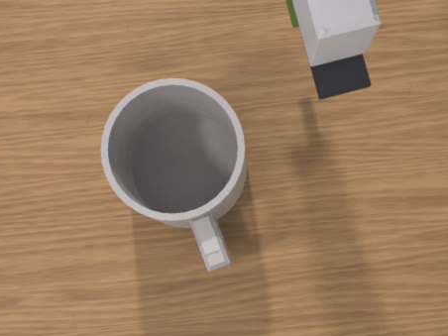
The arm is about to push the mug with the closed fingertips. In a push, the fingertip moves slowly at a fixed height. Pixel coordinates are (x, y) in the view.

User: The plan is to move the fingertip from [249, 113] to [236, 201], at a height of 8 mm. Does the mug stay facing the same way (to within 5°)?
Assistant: No
